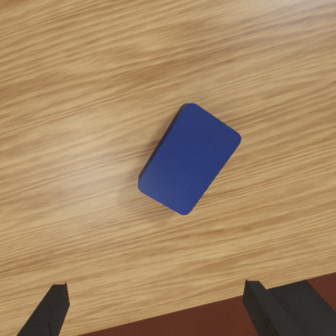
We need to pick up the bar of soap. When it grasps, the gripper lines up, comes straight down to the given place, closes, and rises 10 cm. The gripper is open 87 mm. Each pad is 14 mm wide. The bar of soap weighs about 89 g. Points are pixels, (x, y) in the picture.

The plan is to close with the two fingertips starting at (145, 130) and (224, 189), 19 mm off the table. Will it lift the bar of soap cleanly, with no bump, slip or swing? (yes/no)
yes
